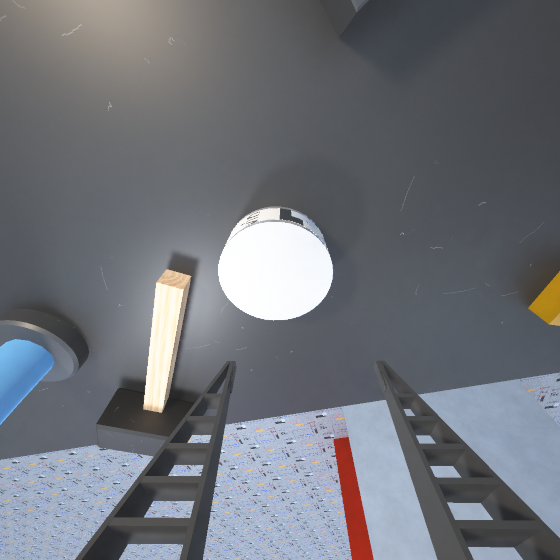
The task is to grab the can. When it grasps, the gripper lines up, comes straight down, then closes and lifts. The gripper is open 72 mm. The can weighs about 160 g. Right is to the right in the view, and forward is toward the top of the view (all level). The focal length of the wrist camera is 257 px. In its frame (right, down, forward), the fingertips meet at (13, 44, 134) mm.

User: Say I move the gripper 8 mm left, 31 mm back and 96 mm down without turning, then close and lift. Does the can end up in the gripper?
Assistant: No.

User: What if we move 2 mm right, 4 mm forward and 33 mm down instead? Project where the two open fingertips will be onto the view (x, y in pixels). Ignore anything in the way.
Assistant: (247, 317) and (363, 316)

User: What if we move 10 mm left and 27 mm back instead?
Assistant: (223, 395) and (347, 395)

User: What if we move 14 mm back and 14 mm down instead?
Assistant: (241, 360) and (362, 360)

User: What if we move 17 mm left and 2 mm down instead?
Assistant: (203, 361) and (340, 360)
